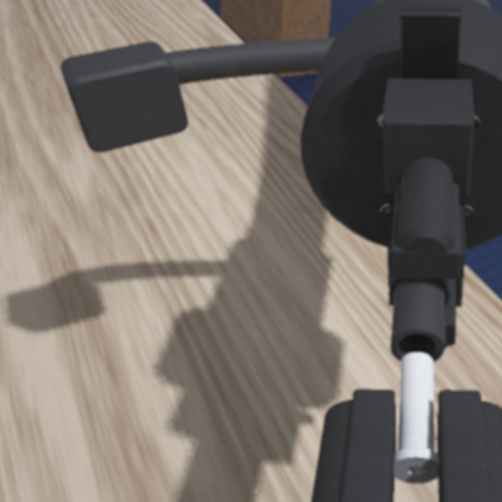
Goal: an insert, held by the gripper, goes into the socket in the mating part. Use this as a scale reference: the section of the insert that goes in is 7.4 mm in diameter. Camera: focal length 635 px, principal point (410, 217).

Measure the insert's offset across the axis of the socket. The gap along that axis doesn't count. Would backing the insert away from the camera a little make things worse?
Yes
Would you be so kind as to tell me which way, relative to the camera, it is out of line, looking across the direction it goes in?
Away from the camera
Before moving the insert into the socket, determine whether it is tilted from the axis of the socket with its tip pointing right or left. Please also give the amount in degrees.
left, 1°
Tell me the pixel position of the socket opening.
(417, 348)
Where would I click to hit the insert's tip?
(417, 363)
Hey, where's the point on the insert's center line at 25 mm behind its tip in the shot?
(416, 464)
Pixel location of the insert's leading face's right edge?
(433, 363)
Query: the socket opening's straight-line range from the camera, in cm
14.9 cm
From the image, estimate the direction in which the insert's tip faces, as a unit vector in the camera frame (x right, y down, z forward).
[0.01, -0.62, 0.79]
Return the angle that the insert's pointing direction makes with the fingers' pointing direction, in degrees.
6°
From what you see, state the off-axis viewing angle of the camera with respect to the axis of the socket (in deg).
50°
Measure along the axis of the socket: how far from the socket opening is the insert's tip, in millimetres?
2.3 mm
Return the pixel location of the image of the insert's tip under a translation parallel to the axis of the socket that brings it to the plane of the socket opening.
(417, 355)
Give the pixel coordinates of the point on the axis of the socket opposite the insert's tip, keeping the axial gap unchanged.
(417, 356)
